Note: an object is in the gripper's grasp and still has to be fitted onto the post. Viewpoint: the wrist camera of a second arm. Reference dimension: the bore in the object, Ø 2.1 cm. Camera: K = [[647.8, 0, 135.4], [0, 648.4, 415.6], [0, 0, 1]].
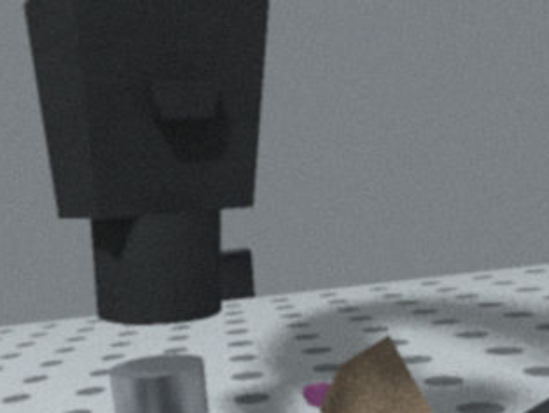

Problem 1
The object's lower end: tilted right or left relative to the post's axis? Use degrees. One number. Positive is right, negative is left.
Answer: -4
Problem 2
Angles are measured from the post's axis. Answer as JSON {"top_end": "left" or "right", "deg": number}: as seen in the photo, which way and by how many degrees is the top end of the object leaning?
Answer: {"top_end": "right", "deg": 4}
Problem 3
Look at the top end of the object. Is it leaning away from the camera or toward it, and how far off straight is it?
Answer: Toward the camera, 2 degrees
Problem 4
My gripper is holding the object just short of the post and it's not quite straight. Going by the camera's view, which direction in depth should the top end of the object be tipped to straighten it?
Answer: Away from the camera
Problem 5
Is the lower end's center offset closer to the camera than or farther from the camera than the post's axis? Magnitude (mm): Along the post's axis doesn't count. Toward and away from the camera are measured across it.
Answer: closer, 4.5 mm
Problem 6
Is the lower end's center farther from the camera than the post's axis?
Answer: no
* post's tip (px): (155, 365)
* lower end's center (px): (159, 312)
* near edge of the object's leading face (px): (161, 325)
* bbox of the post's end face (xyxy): [108, 354, 203, 378]
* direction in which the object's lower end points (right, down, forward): [0.06, 0.94, 0.33]
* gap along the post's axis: 11.7 mm
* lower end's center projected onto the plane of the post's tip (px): (166, 368)
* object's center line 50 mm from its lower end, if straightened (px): (126, 37)
